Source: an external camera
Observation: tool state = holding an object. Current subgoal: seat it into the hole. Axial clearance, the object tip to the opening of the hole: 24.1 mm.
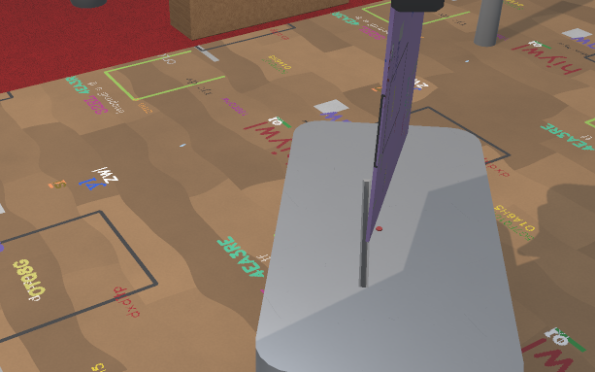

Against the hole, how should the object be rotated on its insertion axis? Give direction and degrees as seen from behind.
Anticlockwise 11.1°
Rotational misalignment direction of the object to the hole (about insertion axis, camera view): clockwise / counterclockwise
clockwise
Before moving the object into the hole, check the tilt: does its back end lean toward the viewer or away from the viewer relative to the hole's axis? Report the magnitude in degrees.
2.2 degrees toward
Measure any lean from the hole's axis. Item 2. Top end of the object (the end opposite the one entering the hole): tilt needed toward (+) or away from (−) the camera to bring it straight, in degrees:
-2.2°
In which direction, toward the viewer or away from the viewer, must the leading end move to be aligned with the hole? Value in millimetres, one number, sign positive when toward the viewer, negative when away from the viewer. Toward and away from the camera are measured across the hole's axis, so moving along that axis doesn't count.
-11.4
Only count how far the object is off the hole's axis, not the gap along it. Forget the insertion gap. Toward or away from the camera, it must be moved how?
Away from the camera
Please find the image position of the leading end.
(388, 182)
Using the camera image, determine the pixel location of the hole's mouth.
(365, 228)
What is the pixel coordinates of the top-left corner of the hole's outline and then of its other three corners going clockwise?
(364, 181), (369, 181), (366, 284), (360, 283)
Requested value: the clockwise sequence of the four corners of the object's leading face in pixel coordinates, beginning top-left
(403, 135), (406, 135), (370, 239), (366, 238)
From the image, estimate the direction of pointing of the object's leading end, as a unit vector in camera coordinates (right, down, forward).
[0.03, 0.76, 0.64]
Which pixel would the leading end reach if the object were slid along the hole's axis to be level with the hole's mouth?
(379, 252)
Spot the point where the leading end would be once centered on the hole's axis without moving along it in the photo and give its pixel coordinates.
(372, 159)
